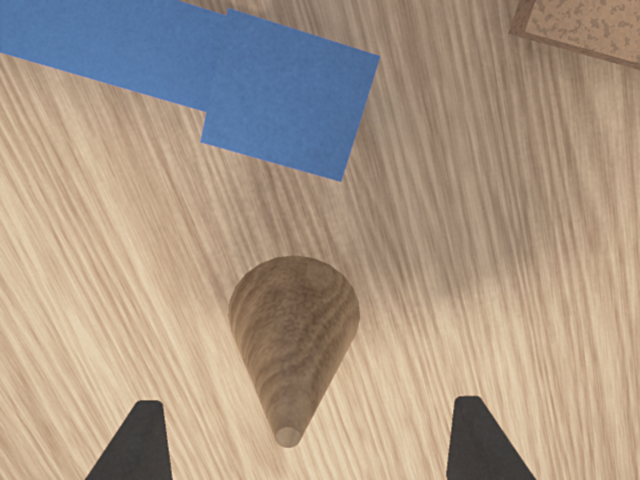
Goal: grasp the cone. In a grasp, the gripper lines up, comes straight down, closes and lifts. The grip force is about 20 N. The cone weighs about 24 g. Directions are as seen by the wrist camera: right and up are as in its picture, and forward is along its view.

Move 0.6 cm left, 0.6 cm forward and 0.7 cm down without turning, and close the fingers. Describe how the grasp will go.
The fingers miss it, and close on air.
